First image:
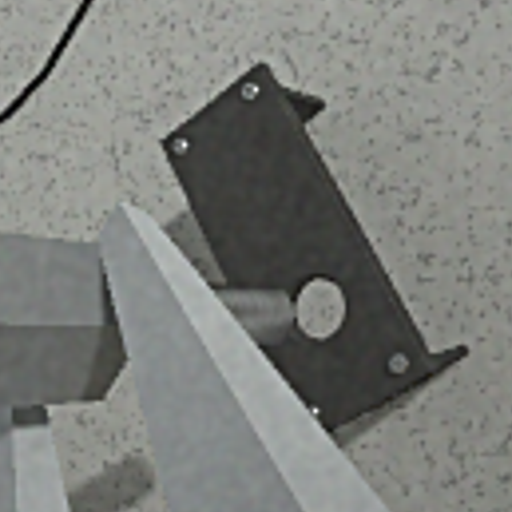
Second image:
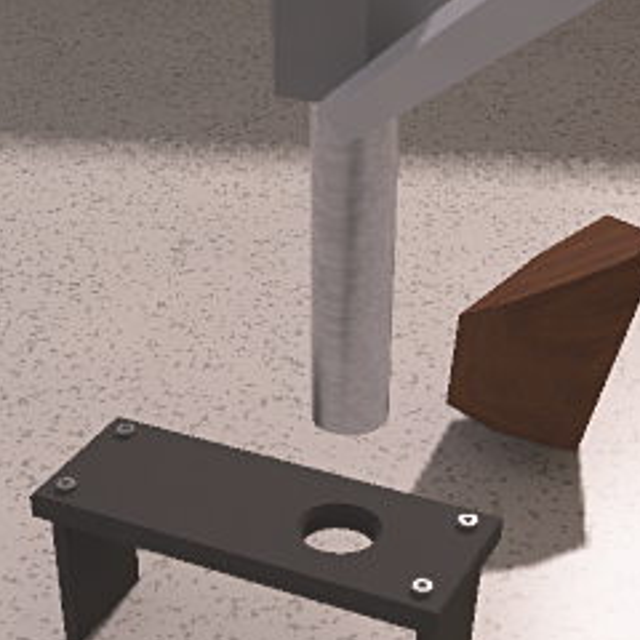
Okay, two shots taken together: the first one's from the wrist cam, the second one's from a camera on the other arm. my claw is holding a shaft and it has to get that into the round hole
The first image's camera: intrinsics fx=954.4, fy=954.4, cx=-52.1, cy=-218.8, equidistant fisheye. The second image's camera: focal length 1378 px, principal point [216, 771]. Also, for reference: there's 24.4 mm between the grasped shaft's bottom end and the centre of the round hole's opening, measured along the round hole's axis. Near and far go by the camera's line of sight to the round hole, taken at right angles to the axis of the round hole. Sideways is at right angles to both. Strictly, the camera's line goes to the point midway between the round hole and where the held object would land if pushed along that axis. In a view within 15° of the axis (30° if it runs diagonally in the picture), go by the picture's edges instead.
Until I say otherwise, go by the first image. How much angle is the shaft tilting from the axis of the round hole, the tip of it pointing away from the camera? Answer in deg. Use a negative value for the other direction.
-1

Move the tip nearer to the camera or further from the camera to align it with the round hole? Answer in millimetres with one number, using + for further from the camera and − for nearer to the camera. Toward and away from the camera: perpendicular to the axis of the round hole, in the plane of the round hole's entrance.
0.6
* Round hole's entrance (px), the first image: [313, 309]
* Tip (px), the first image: [263, 317]
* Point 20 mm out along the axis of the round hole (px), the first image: [271, 313]
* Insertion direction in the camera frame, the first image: [0.73, 0.39, 0.56]
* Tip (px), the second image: [349, 415]
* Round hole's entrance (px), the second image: [339, 527]
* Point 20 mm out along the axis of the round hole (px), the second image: [343, 436]
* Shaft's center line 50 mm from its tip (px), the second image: [354, 130]
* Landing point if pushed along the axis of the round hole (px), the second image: [343, 527]
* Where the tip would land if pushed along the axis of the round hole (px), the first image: [316, 311]

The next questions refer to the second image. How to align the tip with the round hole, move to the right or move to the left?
Left

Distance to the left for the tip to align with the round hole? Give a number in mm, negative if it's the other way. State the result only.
0.9

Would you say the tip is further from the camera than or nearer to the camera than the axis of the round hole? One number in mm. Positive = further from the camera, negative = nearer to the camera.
0.0
